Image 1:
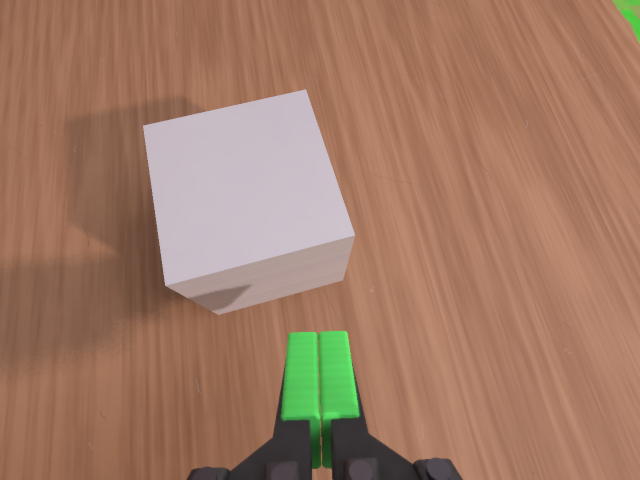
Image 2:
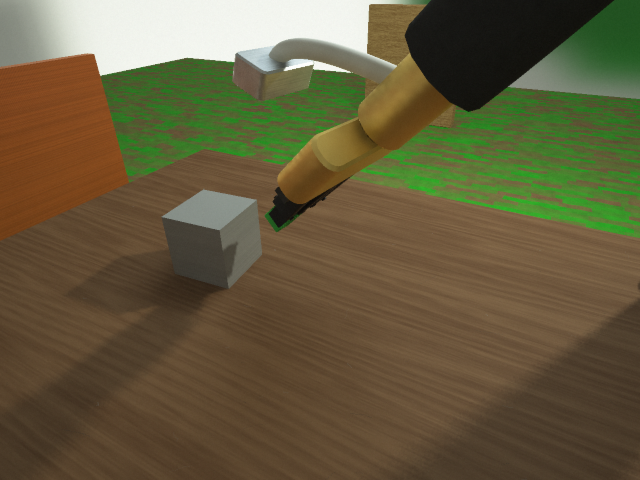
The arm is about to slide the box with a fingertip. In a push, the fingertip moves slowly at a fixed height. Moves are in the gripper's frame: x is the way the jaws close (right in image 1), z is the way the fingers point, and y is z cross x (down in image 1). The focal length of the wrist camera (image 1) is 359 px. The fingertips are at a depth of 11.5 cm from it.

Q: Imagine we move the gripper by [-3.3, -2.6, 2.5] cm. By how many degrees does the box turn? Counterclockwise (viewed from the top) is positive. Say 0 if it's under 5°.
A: -16

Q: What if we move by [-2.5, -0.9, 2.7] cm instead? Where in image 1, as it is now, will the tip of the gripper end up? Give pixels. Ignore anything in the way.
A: [251, 289]

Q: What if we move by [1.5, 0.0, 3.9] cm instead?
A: [352, 289]
